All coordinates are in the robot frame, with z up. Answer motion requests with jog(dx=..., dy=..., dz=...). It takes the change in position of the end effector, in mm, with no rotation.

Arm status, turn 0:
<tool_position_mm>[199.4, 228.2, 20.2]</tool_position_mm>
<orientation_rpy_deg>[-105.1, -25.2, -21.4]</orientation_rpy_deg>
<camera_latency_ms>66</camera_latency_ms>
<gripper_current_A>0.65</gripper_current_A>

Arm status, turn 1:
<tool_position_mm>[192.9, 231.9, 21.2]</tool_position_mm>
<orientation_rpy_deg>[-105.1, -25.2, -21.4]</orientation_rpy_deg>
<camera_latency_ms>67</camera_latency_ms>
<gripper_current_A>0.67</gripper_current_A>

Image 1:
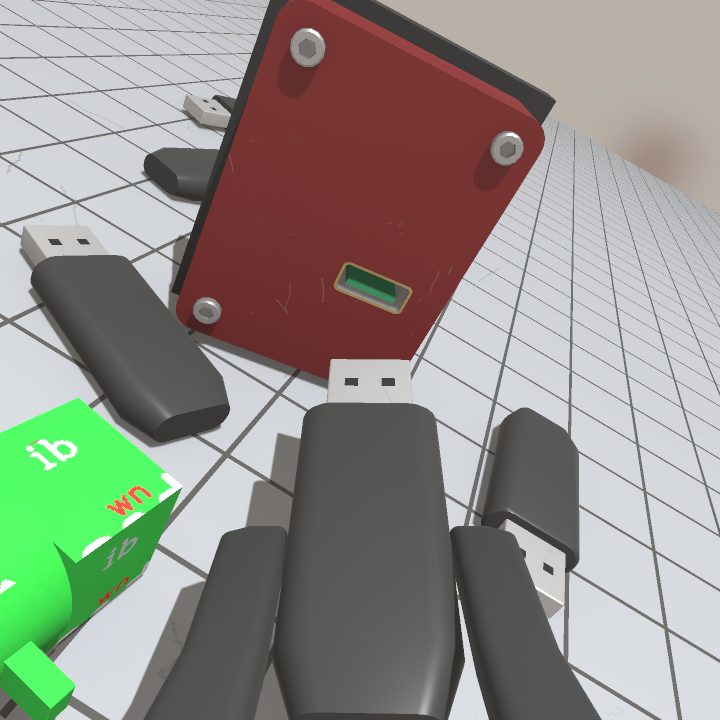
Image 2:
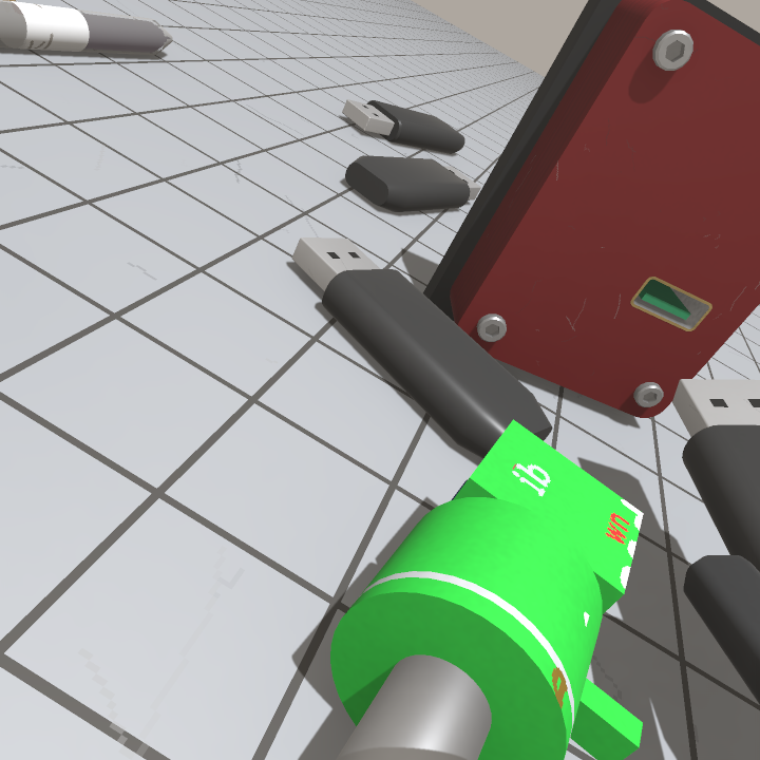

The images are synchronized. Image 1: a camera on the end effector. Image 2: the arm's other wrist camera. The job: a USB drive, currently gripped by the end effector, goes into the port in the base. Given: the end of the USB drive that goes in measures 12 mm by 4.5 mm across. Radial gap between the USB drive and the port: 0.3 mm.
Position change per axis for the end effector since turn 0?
[-6.5, 3.7, 1.0]
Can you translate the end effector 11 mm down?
jog(dx=0.0, dy=0.0, dz=-11.0)
